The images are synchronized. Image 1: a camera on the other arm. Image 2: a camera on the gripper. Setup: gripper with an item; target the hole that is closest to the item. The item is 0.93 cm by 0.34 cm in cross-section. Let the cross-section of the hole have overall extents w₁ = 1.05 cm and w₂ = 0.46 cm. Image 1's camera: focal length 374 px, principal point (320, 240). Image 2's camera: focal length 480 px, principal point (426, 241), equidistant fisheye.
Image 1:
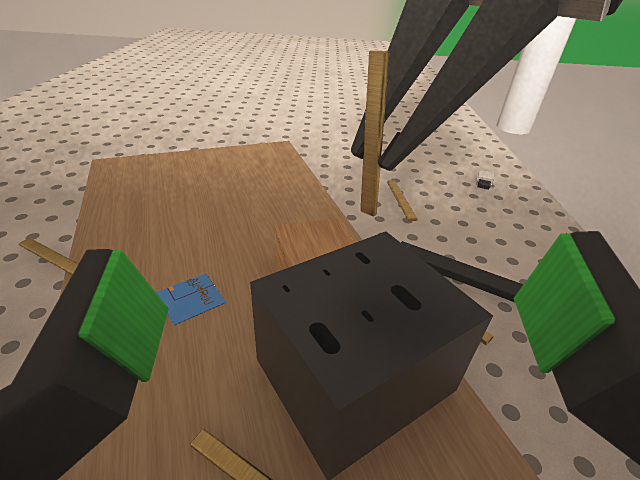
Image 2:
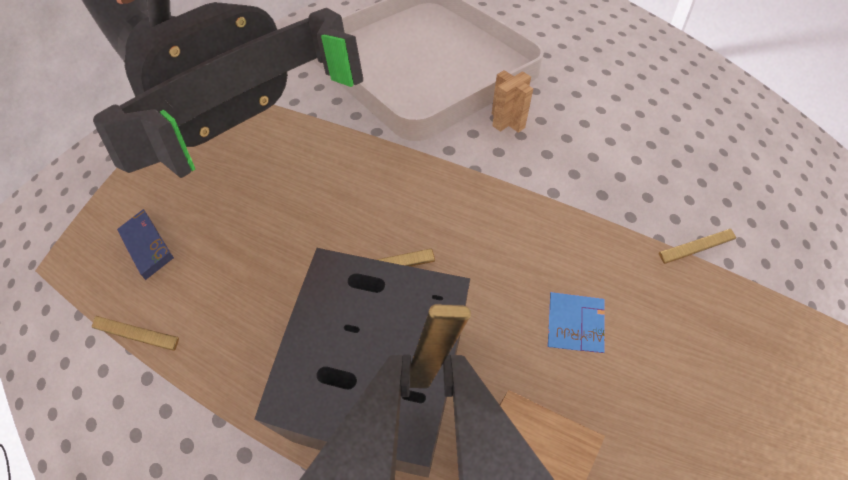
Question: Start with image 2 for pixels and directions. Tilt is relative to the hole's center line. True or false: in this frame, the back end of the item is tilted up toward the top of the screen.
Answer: False
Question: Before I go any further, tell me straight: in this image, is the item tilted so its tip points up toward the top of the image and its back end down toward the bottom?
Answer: Yes
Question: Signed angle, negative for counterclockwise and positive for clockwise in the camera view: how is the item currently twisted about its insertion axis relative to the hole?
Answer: -13°
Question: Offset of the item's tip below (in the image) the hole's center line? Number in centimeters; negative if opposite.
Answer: 0.2
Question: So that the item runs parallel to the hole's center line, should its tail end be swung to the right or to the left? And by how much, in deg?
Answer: 7 degrees left
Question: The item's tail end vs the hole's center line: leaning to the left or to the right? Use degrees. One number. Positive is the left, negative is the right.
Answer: -7
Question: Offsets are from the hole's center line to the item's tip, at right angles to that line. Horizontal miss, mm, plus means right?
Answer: 2 mm
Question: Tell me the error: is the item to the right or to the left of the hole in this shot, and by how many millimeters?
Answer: To the right, 2 millimeters
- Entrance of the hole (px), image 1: (362, 258)
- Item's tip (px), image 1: (368, 213)
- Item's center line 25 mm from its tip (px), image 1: (371, 164)
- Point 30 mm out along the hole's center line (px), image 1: (370, 210)
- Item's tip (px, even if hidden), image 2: (417, 383)
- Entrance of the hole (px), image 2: (413, 396)
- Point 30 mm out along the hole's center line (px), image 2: (411, 376)
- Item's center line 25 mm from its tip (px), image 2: (425, 366)
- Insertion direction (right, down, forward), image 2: [0.00, 0.53, 0.85]
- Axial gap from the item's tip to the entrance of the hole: 2.7 cm
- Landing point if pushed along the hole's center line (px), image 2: (418, 400)
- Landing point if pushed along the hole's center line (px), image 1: (362, 254)
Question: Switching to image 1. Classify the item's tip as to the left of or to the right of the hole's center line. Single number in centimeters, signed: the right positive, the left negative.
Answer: -0.1
